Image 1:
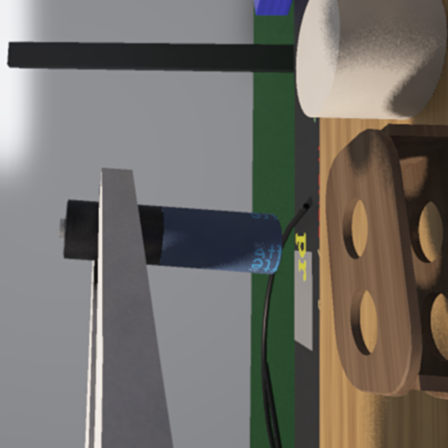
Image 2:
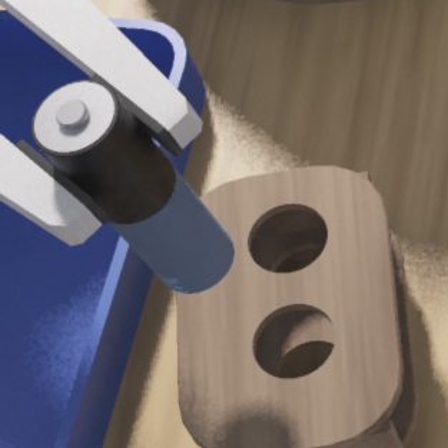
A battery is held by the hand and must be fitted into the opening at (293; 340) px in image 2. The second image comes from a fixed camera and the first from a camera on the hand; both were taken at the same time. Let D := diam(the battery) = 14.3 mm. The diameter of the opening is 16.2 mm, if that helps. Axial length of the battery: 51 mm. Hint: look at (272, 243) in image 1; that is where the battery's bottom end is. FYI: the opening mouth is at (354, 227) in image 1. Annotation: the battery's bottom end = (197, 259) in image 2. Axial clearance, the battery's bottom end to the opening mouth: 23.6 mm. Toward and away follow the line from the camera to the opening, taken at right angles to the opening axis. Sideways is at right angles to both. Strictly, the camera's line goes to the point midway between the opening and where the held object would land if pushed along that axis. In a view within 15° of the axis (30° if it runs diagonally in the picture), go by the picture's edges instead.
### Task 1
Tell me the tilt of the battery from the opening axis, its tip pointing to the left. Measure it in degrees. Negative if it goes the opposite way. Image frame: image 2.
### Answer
-6
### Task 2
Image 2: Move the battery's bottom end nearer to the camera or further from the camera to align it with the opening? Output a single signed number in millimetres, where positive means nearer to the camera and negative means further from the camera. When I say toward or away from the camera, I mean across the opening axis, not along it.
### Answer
11.7
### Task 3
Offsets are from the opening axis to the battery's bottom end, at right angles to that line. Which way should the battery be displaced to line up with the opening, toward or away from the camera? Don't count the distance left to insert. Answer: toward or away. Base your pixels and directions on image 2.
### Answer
toward
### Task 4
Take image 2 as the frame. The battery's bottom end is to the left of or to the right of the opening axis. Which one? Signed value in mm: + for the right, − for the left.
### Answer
-7.9
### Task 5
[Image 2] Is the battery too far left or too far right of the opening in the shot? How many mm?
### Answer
Left, 7.9 mm
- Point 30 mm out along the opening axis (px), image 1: (235, 222)
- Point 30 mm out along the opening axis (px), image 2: (255, 269)
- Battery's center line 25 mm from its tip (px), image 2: (140, 194)
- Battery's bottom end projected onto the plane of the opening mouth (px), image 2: (231, 315)
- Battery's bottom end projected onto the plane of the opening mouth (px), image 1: (377, 249)
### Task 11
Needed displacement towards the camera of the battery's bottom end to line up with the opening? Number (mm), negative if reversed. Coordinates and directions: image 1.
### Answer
-13.2
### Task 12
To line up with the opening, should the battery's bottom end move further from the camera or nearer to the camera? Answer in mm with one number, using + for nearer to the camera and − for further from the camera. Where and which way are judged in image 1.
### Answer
-13.2
